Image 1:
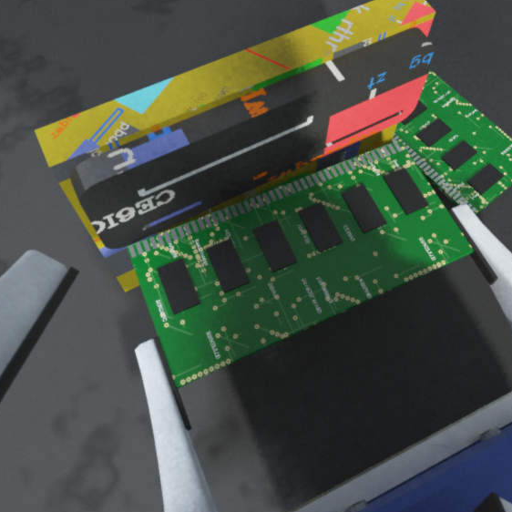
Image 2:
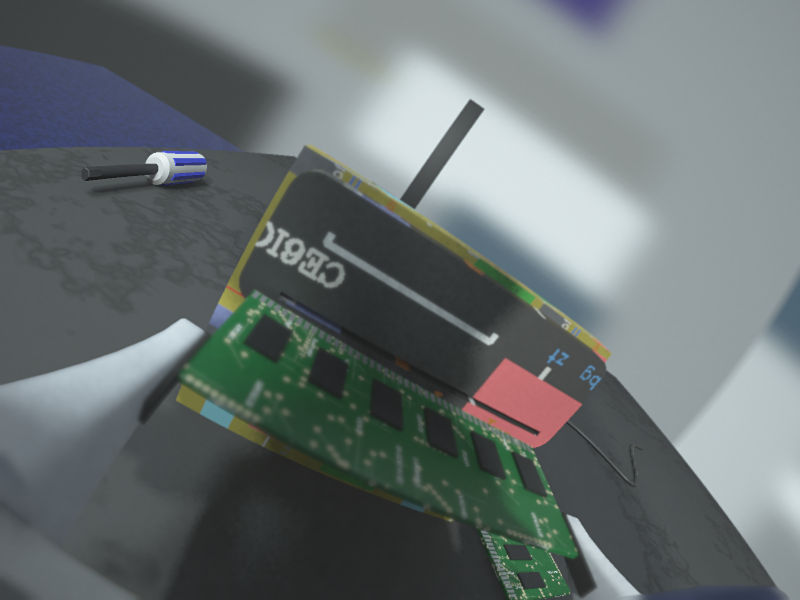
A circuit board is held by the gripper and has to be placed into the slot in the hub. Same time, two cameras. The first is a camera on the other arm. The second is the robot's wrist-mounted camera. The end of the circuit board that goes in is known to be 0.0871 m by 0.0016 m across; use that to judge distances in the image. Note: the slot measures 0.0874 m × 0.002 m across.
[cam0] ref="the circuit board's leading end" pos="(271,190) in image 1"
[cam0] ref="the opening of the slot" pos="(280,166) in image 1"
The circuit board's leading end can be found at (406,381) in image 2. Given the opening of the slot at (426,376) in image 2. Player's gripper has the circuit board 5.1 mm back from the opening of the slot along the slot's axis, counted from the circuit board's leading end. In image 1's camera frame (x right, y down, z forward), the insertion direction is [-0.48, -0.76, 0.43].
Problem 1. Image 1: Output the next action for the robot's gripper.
Tilt the circuit board's tail end 3° right, pivoting on its leading end. Shift the circuit board 6 mm right. Then push it straight in.
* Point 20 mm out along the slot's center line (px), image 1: (314,220)
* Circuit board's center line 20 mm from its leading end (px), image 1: (300,248)
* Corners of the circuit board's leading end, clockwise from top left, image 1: (133,243), (393,141), (392,144), (134,245)
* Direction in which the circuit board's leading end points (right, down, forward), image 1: [-0.42, -0.79, 0.45]
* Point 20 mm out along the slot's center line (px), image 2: (437,423)
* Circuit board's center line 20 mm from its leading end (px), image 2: (409,429)
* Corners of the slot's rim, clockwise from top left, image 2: (287,295), (537,430), (533,434), (283,301)
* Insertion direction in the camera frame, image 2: [-0.08, -0.36, 0.93]
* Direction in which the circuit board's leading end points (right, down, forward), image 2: [-0.03, -0.33, 0.94]
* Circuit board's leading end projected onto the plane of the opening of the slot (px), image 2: (404,371)
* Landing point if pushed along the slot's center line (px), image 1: (263,177)
